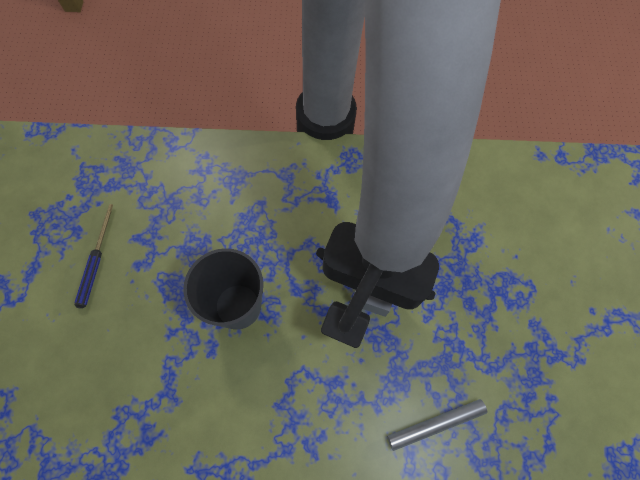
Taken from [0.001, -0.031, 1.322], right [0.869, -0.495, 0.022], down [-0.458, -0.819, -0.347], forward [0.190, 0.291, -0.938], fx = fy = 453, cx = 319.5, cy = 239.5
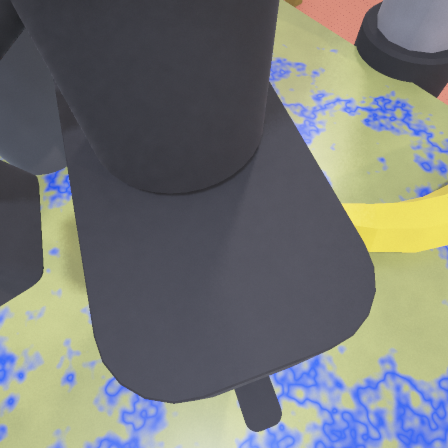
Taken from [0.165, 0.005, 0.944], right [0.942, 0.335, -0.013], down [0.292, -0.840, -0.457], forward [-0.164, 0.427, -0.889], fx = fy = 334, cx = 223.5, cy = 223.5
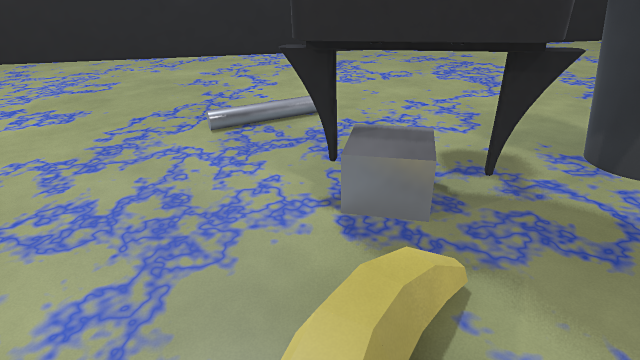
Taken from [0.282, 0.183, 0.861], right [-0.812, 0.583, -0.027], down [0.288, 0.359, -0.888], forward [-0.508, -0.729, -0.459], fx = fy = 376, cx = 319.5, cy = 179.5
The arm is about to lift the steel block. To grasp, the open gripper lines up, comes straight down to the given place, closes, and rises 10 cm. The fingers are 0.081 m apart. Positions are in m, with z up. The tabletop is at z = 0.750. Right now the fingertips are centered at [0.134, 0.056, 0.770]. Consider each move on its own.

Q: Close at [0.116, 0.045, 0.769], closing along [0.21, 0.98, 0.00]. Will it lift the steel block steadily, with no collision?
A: No.

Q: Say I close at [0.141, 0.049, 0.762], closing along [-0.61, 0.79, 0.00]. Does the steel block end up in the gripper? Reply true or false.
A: true

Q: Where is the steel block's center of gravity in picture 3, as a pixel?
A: [388, 168]

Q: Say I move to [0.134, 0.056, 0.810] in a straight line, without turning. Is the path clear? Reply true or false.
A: true

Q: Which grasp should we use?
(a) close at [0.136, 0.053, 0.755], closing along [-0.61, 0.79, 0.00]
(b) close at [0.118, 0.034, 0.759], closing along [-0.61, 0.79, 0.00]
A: (a)

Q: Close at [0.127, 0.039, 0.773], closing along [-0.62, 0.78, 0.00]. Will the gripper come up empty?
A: No

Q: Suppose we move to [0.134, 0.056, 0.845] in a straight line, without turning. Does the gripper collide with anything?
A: No

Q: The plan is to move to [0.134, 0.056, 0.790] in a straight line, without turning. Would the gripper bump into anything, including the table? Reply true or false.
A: false

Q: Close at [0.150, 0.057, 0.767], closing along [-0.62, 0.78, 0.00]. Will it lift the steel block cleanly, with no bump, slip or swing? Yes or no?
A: Yes

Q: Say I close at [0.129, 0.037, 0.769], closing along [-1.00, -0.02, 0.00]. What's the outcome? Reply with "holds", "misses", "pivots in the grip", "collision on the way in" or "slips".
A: slips

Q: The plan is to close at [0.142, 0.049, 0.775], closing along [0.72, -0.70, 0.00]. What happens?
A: It's held firmly, and lifts cleanly.

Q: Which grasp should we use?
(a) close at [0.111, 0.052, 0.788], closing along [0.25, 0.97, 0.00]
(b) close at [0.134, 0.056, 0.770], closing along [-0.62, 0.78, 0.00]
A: (b)
